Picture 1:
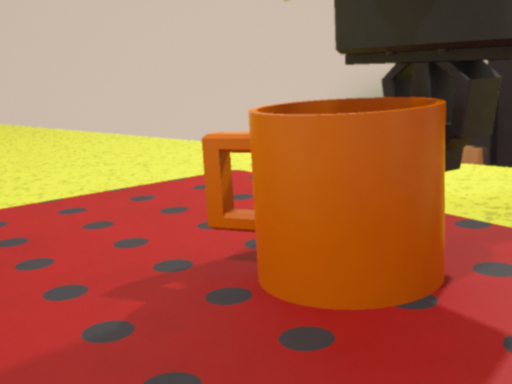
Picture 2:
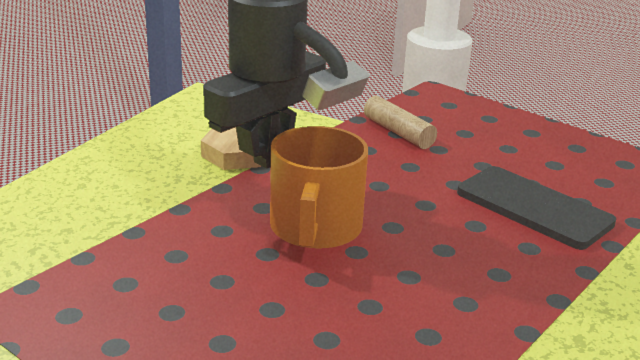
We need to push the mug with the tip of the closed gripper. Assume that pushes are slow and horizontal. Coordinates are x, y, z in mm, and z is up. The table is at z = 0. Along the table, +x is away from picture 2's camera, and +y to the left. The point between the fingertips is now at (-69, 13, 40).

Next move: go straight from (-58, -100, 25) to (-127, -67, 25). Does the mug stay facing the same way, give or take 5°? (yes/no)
no
